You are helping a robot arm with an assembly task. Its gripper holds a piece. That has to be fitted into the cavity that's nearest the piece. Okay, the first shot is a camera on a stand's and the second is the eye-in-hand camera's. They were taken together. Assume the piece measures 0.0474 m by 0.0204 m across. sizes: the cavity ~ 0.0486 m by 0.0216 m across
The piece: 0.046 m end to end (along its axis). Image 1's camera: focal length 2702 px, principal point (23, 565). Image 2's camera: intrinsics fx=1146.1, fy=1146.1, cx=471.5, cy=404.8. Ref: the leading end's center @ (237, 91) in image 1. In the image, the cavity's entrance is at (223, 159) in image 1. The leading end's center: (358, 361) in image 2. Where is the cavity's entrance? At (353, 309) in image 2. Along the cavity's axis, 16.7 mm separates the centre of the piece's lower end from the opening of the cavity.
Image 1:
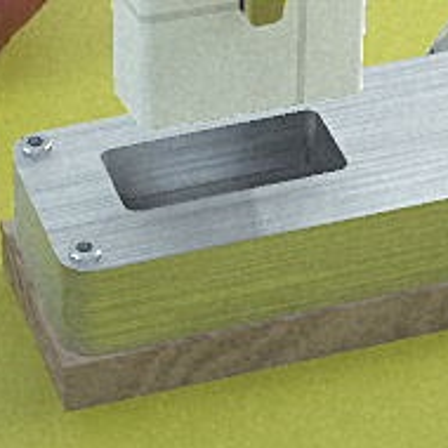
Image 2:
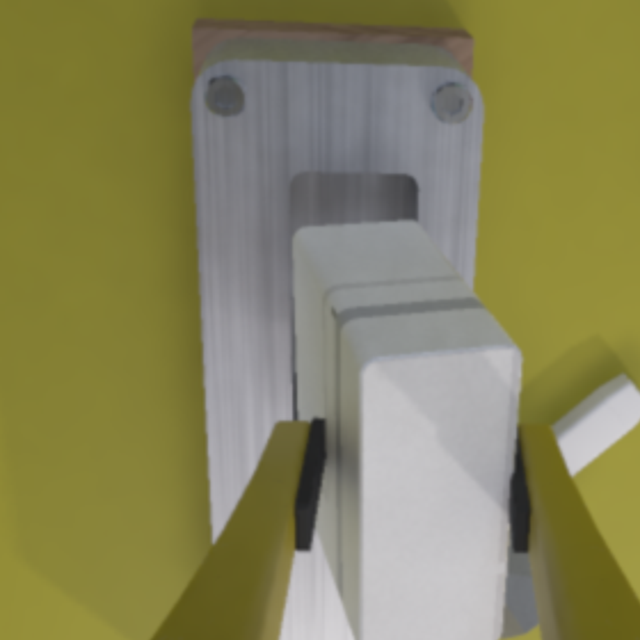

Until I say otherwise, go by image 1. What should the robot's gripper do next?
Tilt the piece's tail end 10 degrees toward the viewer, pivoting on its leading end. Move the piece 2.4 mm to the left and 0.9 mm toward the viewer. Then slide it straight in.

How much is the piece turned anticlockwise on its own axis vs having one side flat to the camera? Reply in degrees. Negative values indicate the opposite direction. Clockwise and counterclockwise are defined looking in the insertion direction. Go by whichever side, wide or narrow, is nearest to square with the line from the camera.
21
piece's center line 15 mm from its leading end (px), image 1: (238, 24)
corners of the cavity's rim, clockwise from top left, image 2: (289, 171), (419, 173), (410, 431), (292, 433)
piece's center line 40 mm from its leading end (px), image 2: (424, 491)
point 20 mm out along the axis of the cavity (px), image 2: (359, 354)
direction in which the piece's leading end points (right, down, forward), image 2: [-0.31, -0.47, 0.83]
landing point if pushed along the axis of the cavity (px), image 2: (353, 323)
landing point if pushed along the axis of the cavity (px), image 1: (235, 157)
